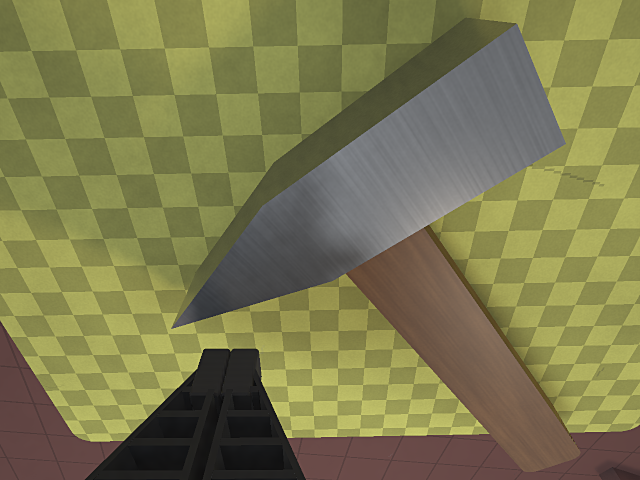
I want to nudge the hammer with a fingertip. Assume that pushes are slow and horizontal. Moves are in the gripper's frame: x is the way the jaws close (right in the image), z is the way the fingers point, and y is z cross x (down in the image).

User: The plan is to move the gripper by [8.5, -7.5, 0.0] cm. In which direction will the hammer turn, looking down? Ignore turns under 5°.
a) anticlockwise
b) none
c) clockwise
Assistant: b
